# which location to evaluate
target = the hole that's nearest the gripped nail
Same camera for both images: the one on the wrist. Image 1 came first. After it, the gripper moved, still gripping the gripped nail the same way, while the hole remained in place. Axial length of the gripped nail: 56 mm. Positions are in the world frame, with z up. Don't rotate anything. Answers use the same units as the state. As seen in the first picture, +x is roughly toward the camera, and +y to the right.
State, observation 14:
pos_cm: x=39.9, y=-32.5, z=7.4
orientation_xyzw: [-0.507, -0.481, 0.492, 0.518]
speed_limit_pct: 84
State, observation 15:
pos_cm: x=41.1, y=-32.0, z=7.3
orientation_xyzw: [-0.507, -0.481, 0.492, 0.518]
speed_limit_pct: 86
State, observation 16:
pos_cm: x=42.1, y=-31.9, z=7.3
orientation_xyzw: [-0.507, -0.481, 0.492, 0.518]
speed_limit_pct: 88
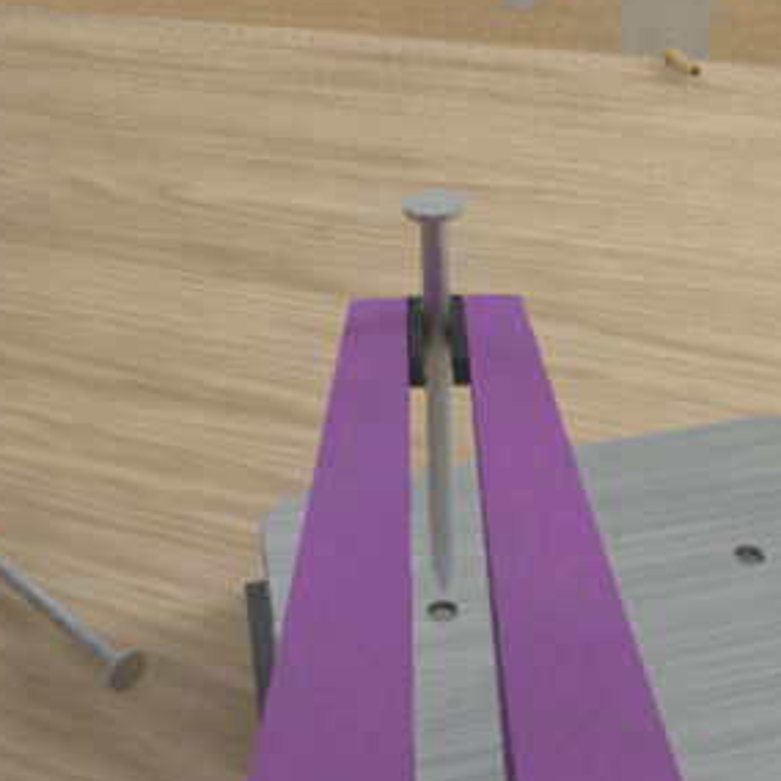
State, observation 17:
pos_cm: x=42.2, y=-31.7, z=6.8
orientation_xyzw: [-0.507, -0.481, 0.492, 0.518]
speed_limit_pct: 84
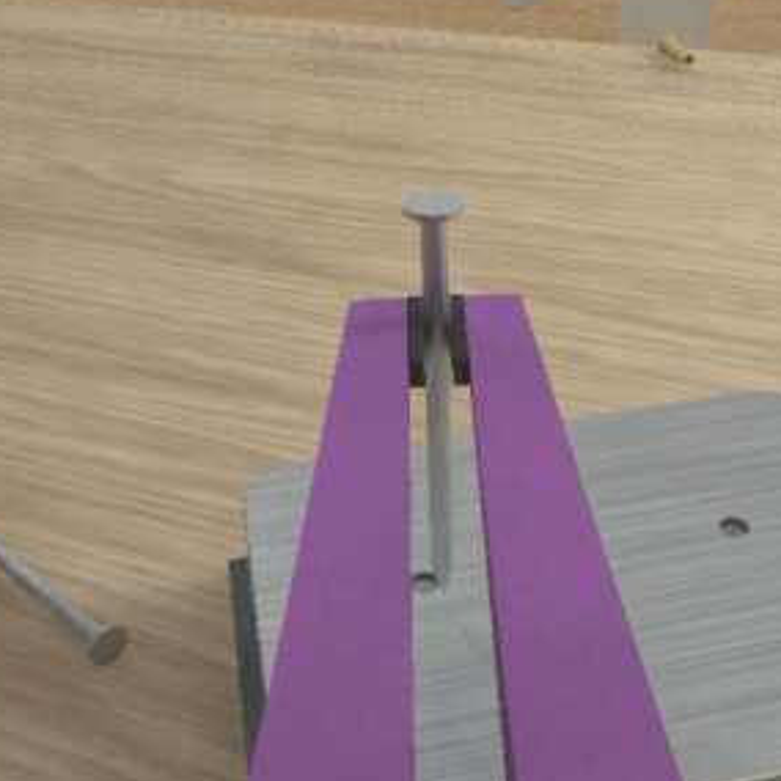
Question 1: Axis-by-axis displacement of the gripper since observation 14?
x=2.3, y=0.8, z=-0.6

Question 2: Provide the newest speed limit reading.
84%

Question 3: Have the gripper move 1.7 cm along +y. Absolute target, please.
x=42.2, y=-30.0, z=6.8
